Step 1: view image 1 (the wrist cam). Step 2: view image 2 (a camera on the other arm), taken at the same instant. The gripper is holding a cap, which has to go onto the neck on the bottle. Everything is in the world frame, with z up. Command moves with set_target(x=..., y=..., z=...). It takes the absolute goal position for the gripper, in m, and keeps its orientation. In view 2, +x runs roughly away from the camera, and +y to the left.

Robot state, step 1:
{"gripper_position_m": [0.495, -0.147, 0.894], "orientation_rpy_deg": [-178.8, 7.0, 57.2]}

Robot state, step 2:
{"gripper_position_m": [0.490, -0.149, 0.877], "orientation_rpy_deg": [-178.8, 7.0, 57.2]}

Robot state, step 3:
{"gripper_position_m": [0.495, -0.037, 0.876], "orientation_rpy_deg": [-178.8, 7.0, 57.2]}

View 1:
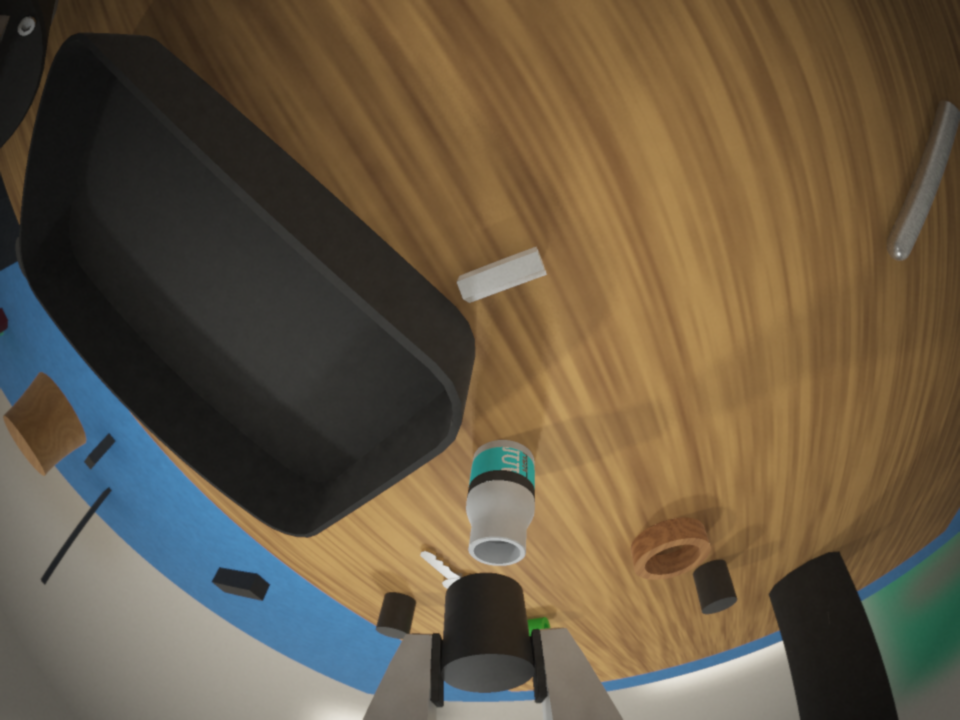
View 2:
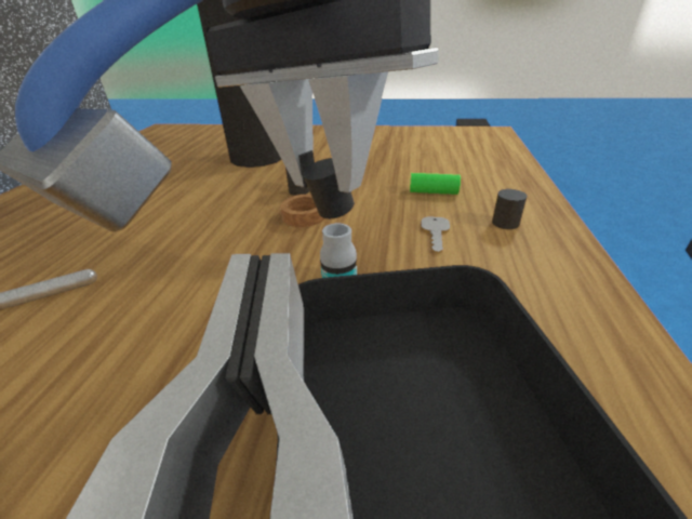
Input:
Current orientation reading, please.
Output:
[-178.8, 7.0, 57.2]
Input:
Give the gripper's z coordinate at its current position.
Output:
0.876
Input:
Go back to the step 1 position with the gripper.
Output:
set_target(x=0.495, y=-0.147, z=0.894)
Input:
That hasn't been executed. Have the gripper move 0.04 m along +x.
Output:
set_target(x=0.535, y=-0.037, z=0.876)
